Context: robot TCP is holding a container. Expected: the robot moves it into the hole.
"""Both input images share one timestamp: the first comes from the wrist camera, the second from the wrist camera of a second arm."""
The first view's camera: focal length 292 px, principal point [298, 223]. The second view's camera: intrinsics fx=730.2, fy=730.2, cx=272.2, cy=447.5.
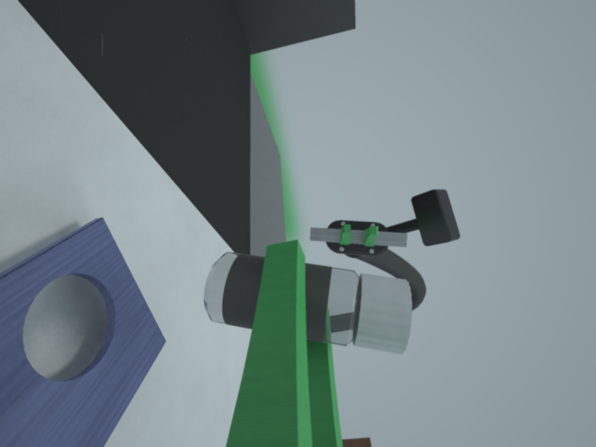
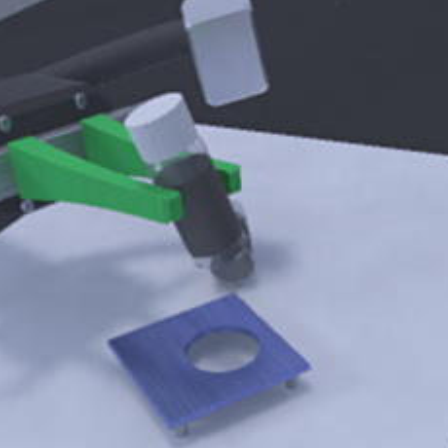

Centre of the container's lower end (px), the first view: [216, 285]
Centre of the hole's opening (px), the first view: [77, 324]
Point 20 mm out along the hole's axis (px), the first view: [138, 315]
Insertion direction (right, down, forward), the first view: [-0.98, 0.17, 0.12]
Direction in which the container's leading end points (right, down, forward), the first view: [-0.98, -0.12, 0.15]
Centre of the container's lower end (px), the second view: [222, 254]
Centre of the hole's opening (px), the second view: [222, 347]
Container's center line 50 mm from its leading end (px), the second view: [157, 118]
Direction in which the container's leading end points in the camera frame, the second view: [0.35, 0.66, 0.67]
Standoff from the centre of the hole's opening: 43.1 mm
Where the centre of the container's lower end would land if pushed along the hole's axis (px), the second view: [234, 353]
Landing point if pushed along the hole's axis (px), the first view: [87, 304]
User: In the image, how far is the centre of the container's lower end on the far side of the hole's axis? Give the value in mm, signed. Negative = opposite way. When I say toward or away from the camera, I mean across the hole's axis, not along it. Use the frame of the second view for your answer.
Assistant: -4.4
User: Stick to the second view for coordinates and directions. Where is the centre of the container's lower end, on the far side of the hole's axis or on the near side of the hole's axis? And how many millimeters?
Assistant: Near side, 4.4 mm
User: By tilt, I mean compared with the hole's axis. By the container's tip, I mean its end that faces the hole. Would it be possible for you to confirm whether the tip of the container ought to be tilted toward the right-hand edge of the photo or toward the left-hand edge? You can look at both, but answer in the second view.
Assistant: It ought to be tilted toward the left-hand edge.
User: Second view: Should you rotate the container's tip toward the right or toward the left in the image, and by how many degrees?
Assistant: Toward the left, 17°
